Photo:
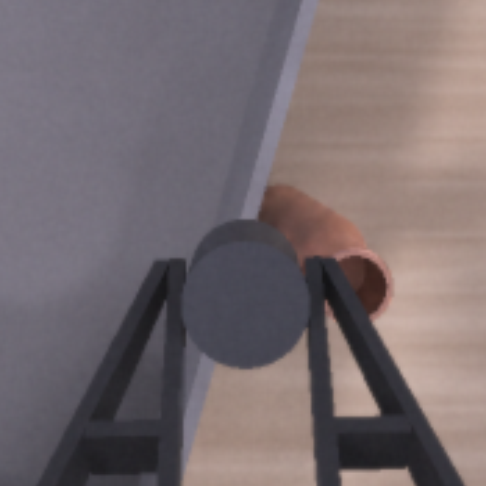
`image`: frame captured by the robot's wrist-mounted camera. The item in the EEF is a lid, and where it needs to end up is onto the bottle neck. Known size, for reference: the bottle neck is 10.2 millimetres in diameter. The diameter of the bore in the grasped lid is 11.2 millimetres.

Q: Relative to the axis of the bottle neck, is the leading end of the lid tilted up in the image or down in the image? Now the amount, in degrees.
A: up, 1.5°
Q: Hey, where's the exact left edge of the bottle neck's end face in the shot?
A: (316, 288)
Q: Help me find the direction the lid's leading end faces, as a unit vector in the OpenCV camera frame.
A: [0.00, -0.05, 1.00]
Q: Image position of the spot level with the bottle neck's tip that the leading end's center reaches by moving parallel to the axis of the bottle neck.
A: (244, 271)
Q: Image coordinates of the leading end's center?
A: (244, 273)
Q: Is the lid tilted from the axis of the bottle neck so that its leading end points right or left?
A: right
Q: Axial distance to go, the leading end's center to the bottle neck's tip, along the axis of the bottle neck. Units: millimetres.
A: Hard to tell when looking along the axis: about 0 to 10 mm. A look from the side would help.
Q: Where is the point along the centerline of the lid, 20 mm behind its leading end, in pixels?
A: (245, 304)
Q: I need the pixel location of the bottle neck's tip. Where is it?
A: (355, 287)
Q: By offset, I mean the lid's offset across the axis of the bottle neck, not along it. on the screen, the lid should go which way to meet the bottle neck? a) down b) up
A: a
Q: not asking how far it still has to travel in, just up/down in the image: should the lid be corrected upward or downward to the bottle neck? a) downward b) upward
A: a
